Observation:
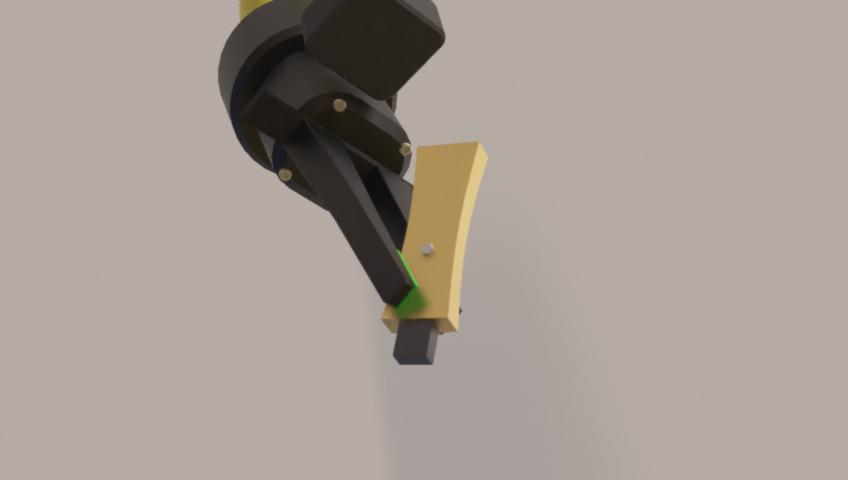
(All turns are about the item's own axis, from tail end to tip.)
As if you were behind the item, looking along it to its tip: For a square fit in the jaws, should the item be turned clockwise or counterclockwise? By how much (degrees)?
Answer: Clockwise, 27 degrees
